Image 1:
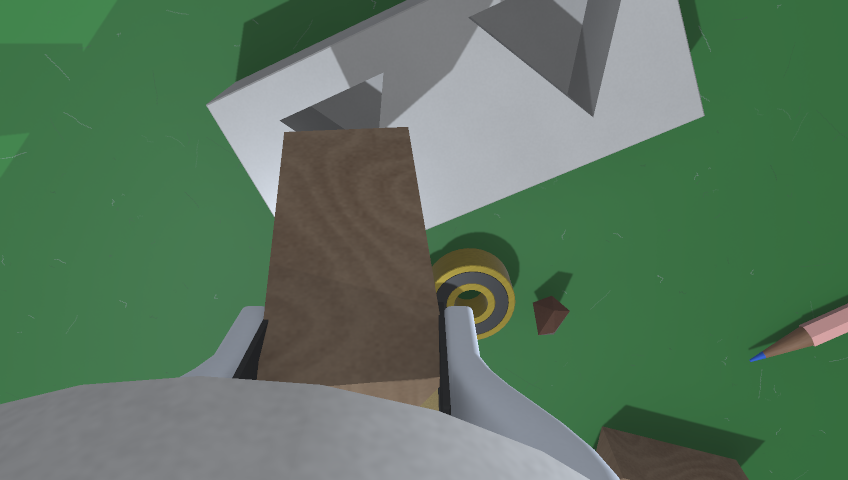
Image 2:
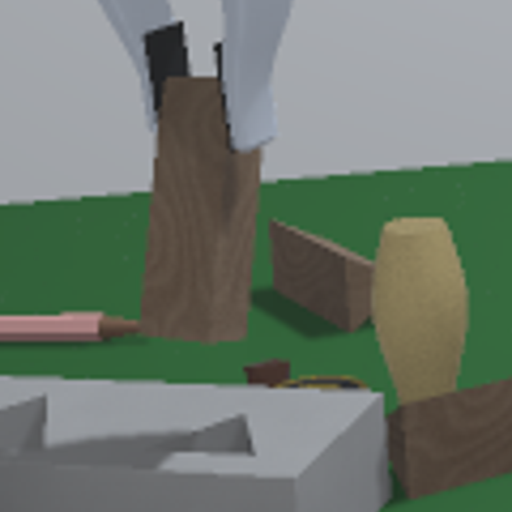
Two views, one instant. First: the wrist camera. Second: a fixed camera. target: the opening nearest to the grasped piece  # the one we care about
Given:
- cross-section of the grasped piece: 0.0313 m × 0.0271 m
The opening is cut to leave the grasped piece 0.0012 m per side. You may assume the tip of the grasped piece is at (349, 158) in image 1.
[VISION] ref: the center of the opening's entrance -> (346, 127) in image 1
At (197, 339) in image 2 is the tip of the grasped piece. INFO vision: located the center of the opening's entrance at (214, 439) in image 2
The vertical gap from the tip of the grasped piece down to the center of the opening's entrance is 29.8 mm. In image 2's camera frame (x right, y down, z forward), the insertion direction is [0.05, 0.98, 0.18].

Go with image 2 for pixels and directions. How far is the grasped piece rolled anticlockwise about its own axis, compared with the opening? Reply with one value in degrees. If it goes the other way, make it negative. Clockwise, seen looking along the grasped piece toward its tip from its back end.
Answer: -24
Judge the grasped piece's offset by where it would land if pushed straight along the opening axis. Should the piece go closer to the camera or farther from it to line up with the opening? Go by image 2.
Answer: Closer
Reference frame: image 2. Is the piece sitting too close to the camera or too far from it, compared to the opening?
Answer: Too far
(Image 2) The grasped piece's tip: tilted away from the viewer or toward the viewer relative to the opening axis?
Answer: Toward
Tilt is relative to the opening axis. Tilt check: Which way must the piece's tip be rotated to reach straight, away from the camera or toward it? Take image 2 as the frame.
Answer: The tip must be rotated 15° away from the camera.
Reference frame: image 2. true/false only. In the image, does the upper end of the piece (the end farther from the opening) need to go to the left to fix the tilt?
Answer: true
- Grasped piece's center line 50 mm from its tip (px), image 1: (353, 302)
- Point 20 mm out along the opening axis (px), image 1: (339, 146)
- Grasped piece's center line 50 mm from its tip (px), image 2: (213, 166)
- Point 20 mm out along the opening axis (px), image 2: (208, 373)
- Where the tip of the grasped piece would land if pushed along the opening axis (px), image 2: (207, 436)
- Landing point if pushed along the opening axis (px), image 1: (357, 128)
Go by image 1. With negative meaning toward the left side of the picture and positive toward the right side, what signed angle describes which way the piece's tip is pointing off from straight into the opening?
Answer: -10°
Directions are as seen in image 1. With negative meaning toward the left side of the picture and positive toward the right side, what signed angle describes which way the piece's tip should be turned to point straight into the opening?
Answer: +10°
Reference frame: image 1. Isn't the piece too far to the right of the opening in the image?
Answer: Yes
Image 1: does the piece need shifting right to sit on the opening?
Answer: no
